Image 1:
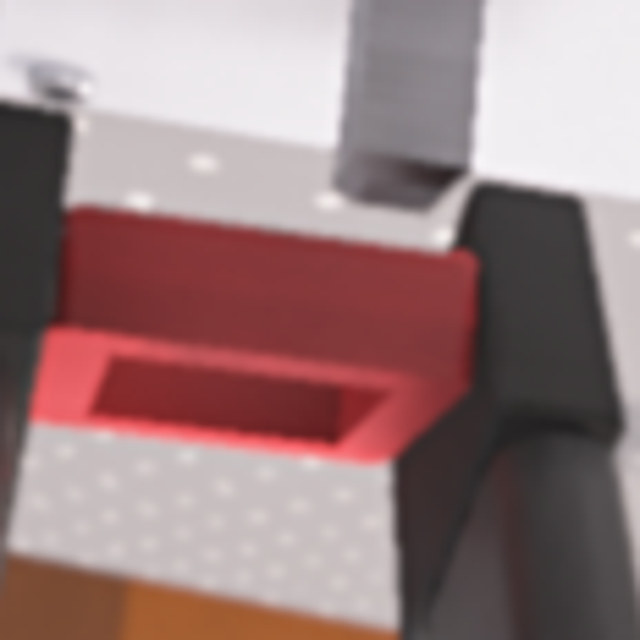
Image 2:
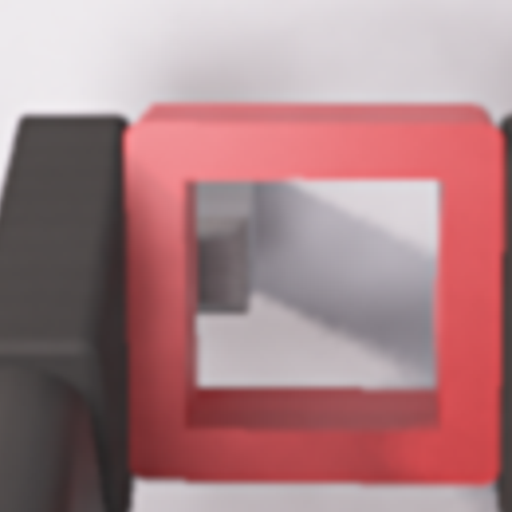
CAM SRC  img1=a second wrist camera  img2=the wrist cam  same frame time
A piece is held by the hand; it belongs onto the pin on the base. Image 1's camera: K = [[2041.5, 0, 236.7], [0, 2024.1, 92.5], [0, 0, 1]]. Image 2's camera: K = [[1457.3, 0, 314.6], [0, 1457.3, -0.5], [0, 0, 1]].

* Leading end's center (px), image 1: (243, 284)
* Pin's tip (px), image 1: (399, 197)
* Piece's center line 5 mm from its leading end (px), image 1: (235, 364)
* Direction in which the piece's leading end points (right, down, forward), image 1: [0.09, -0.92, 0.38]
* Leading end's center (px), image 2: (316, 271)
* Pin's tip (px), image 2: (196, 271)
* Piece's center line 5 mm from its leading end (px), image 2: (314, 294)
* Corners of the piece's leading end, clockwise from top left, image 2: (142, 100), (491, 102), (486, 438), (147, 434)
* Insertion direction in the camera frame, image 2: [0.00, -0.12, 0.99]
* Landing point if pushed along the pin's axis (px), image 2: (316, 243)
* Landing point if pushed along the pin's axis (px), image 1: (255, 186)
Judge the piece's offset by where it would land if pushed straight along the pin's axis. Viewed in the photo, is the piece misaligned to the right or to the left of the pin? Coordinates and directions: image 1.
Left
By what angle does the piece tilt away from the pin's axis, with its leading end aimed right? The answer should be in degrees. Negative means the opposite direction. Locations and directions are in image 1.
-1.3
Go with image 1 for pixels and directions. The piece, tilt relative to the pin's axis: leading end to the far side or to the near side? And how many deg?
Near side, 0.7°
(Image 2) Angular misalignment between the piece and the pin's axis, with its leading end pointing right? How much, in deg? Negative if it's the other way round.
1.5
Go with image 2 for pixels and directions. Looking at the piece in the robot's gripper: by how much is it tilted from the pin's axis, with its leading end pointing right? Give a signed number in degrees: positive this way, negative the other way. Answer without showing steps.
1.5
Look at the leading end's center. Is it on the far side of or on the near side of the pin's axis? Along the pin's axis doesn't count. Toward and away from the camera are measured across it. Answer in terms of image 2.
Near side
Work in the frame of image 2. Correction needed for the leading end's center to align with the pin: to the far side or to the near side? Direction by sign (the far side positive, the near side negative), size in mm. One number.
3
